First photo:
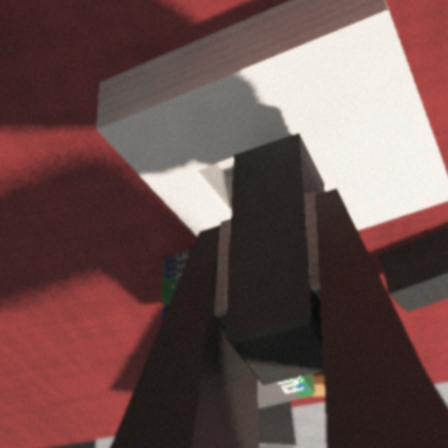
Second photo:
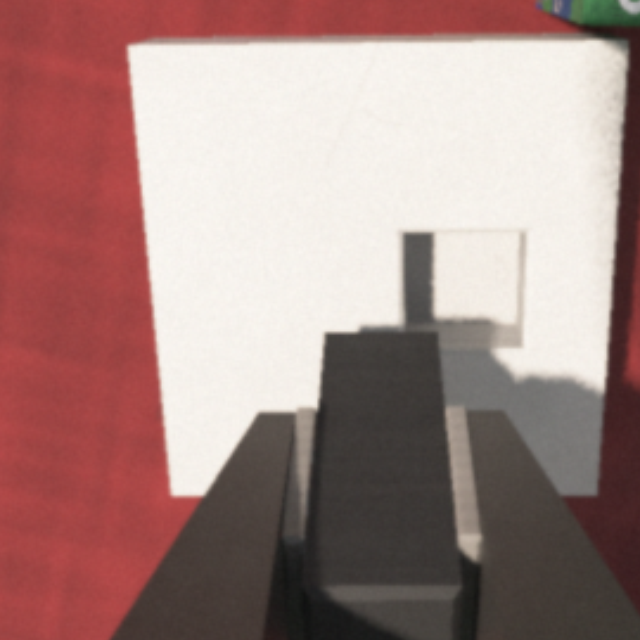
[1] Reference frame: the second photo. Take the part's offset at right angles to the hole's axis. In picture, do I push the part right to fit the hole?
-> Yes

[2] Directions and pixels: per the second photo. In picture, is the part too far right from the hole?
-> No

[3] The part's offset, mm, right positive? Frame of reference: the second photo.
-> -11 mm

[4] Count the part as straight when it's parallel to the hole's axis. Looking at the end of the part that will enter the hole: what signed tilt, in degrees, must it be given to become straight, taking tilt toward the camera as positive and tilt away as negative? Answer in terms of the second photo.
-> -11°

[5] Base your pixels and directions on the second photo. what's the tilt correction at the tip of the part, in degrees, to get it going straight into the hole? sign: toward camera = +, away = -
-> -11°

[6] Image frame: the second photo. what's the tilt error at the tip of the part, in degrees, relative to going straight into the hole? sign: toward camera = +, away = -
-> +11°

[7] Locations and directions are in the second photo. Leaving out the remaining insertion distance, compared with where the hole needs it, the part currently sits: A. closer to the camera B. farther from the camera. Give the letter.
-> B

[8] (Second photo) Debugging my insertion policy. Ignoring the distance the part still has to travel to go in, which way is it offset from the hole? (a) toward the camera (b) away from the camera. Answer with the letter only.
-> b
